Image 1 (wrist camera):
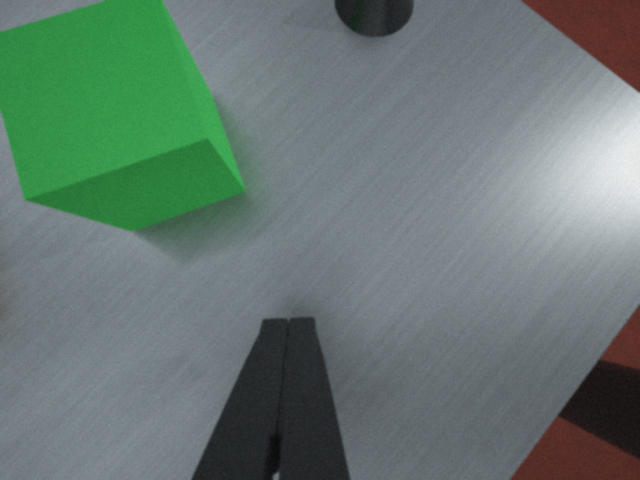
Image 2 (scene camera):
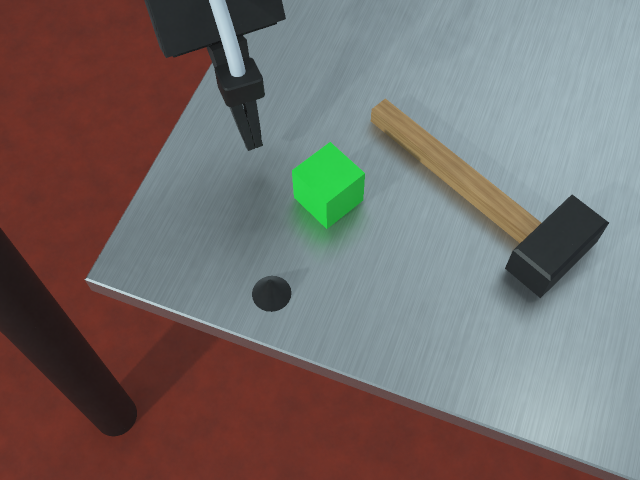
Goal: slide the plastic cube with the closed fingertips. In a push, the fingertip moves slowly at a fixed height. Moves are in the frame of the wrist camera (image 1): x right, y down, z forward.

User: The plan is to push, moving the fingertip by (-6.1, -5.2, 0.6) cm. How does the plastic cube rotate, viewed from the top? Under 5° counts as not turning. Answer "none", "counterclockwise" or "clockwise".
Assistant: clockwise
